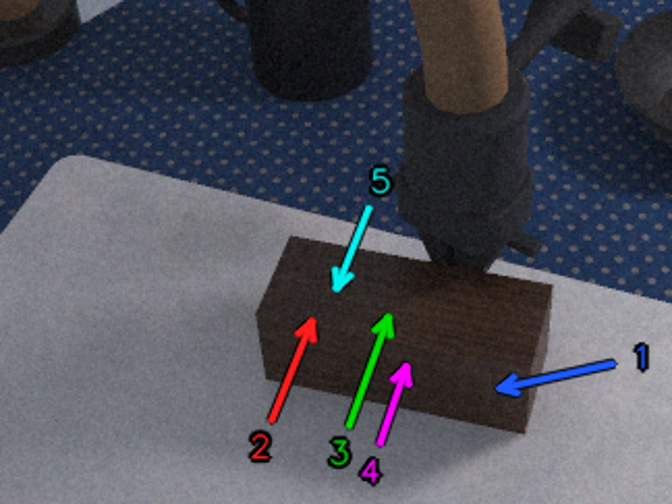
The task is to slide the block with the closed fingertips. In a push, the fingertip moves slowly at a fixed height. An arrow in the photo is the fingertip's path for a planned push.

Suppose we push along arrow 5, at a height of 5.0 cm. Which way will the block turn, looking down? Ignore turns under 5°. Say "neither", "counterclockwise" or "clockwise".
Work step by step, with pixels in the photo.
The push goes from (369, 207) to (336, 287).
In the photo, it goes mostly down.
The center of mass is at (405, 333). Projected to the push's height, it's at (404, 306).
The push's line passes left of the center of mass.
Pushing down, left of the center of mass, turns it counterclockwise.
Answer: counterclockwise
